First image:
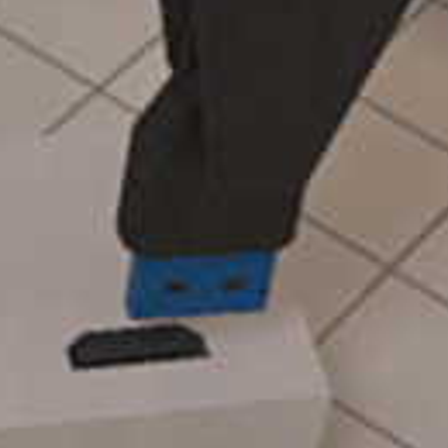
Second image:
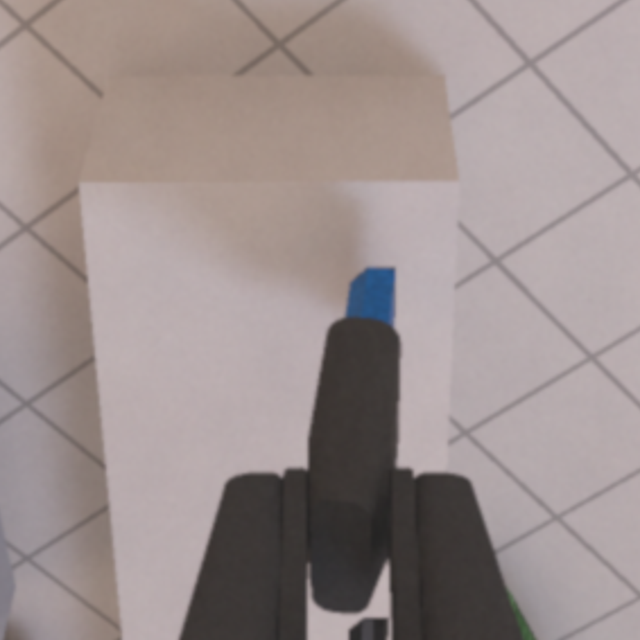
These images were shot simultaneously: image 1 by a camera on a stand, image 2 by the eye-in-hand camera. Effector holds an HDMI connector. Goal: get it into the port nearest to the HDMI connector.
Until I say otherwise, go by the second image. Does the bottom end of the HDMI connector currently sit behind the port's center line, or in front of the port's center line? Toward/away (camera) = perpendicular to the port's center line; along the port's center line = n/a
in front

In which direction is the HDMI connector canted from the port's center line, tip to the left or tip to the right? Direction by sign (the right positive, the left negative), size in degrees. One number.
+7

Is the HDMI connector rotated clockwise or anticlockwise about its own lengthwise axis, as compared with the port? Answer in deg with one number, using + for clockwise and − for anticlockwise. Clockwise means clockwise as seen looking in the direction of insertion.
0

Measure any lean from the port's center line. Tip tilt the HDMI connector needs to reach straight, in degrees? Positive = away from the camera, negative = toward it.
-2°
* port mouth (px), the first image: (135, 345)
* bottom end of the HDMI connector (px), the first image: (191, 303)
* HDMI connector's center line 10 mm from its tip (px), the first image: (206, 226)
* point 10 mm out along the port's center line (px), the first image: (149, 279)
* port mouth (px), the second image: (371, 319)
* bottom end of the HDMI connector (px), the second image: (372, 321)
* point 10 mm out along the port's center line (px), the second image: (374, 393)
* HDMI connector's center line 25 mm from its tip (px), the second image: (344, 531)
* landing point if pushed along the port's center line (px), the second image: (370, 282)
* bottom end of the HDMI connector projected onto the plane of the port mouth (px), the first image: (183, 339)
